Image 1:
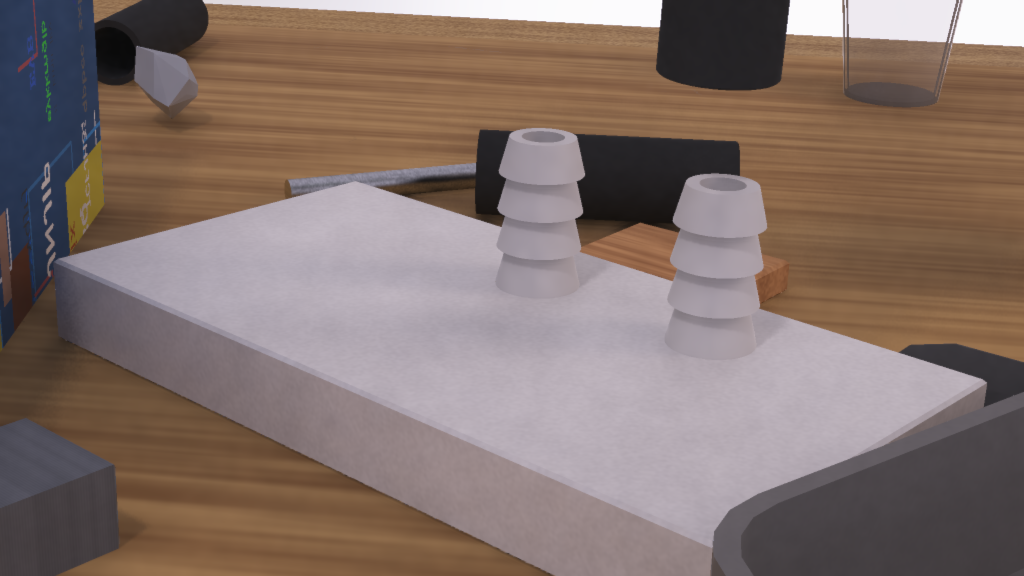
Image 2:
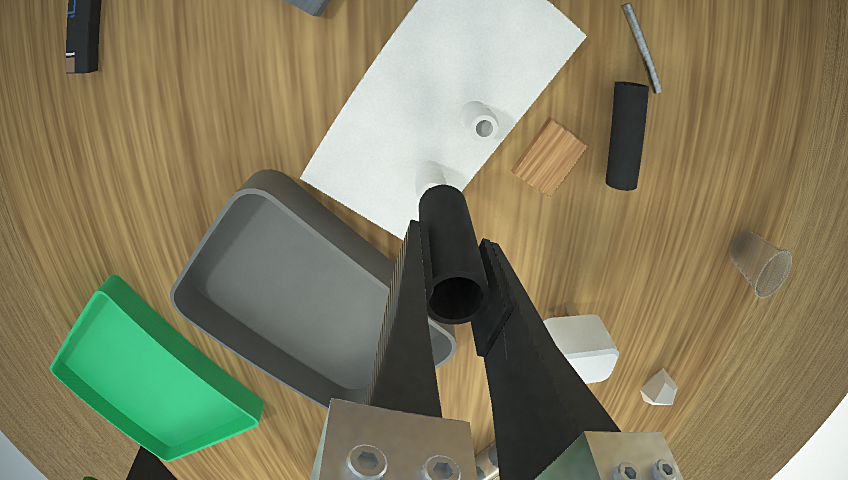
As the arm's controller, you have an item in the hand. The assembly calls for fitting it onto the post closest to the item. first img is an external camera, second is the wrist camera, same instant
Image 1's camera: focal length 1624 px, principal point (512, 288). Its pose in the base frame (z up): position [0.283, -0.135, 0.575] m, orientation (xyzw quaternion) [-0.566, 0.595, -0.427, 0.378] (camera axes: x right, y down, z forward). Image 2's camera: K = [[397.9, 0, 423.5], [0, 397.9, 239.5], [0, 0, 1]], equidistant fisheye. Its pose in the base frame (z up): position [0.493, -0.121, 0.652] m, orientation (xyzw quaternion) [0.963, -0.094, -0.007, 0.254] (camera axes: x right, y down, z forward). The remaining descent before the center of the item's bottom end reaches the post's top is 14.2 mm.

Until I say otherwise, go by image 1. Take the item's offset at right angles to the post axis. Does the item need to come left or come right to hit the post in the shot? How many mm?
Right, 2 mm
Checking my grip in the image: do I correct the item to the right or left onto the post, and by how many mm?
Right, 2 mm
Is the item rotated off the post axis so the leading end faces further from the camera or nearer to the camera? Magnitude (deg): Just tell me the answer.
Further, 1 degree
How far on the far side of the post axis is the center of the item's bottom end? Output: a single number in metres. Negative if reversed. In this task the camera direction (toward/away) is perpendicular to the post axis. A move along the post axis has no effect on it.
+0.003
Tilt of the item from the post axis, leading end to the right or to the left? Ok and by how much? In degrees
Left, 1 degree
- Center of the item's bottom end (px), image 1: (718, 75)
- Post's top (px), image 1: (723, 184)
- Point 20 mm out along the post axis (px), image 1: (735, 37)
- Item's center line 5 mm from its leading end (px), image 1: (721, 38)
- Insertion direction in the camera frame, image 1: [-0.03, 0.94, 0.35]
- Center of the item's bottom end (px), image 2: (442, 206)
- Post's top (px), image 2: (432, 195)
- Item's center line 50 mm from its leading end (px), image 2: (456, 297)
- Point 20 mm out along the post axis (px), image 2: (435, 218)
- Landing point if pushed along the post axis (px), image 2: (439, 190)
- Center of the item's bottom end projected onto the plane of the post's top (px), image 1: (710, 177)
